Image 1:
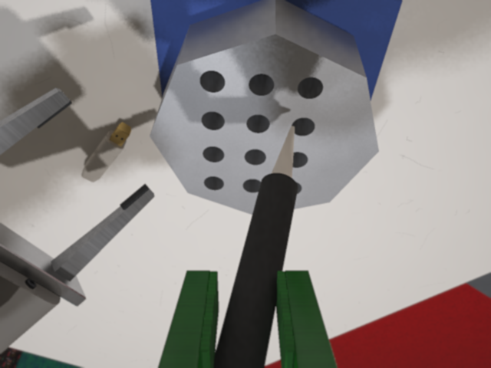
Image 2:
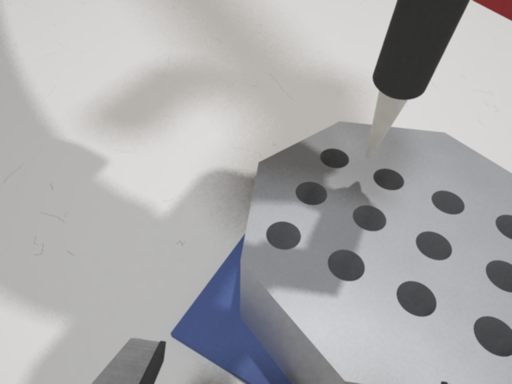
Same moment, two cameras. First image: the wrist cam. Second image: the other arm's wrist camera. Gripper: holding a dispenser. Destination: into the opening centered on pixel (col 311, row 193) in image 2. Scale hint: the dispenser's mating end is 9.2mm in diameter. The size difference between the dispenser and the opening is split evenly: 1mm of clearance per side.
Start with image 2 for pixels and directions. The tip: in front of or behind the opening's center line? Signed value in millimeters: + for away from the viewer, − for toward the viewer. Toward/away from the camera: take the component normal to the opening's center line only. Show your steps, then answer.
Image 2: tip at (368,156), opening at (311,193)
Image 1: tip at (292,127), opening at (261,85)
Let g be the gap along the axis, d the offset away from image 2's camera, and s the offset to the right in image 2
s ≈ 15.5 mm
In image 2 it looks 16.0 mm out along the axis: 0.69 g + 0.72 d - 0.06 s = 16.0
In image 1 it looks 14.3 mm across the axis (right is positive): 0.99 d + 0.16 s = 14.3
Solving: g = 12.1 mm, d = 11.9 mm
So: +11.9

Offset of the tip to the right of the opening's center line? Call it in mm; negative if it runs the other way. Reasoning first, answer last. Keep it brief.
Tip at (368,156), opening at (311,193)
Gap along the axis ≈ 12.0 mm
Pushed straight in, it lands at (360,181)
Its miss has a component of 44.3 px to the right
Scale that way ≈ 2.86 px/mm
Offset = 44.3 / 2.86 = 15.5 mm
So: +15.5

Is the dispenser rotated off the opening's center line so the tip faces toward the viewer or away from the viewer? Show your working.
Tip at (368,156)
50 mm back along its center line: (420,27)
If it were straight, that would be at (416,7)
The difference has a component of 15.7 px toward the viewer
At about 1.7 px/mm, that's 15.7 / 1.7 = 9.2 mm
Its tail end leans asin(9.2 / 50) = 11° that way, so its tip points away from the viewer
So: away
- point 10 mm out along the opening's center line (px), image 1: (260,98)
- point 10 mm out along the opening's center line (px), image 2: (315,172)
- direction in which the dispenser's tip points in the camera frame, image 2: [-0.01, 0.53, 0.85]
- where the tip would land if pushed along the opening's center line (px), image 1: (291,111)

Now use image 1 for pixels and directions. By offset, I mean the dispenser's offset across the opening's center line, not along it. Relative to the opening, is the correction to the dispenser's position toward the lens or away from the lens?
Toward the lens

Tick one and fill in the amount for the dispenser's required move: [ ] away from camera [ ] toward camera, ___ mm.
Toward camera, 14.3 mm
